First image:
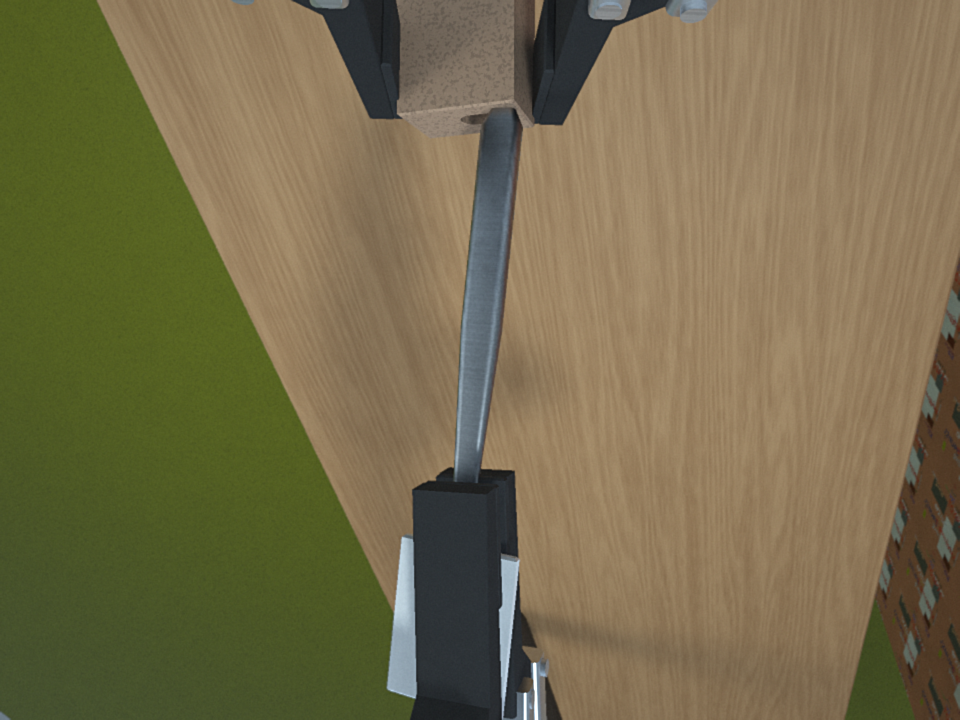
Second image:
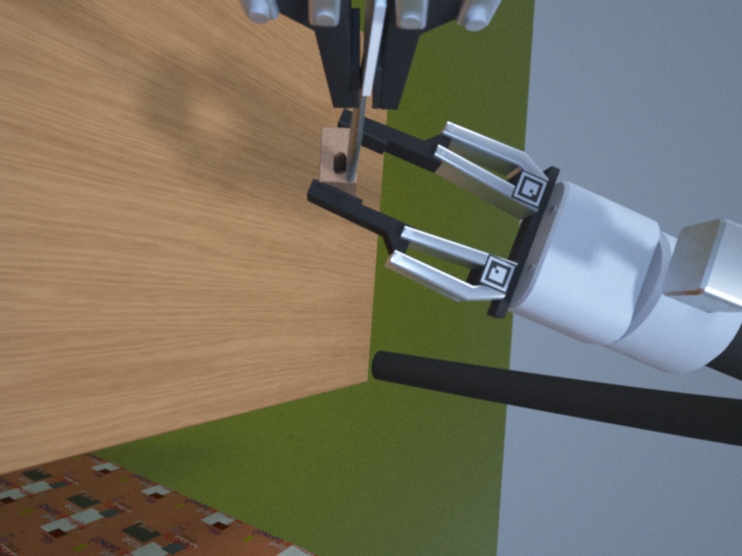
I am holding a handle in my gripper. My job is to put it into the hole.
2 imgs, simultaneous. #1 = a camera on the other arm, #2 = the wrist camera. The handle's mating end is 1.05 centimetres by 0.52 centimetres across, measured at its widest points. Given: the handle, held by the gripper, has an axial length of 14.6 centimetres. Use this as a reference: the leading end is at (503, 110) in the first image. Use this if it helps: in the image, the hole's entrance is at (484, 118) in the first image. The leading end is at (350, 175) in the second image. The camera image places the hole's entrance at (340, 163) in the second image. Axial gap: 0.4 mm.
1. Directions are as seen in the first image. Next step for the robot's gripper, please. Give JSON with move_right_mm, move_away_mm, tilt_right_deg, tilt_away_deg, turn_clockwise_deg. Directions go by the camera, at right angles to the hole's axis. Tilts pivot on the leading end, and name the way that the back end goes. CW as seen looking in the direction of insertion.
{"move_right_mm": -4.6, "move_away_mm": 7.4, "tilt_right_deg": 6, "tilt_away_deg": 1, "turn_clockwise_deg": 1}
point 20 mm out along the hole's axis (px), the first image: (484, 199)
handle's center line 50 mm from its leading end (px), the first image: (482, 317)
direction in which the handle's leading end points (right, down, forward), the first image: [0.10, -0.99, -0.03]
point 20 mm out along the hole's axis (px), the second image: (339, 150)
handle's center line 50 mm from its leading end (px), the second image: (356, 133)
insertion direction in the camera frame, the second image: [-0.04, 0.07, 1.00]
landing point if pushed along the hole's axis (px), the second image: (350, 176)
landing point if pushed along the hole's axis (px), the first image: (503, 108)
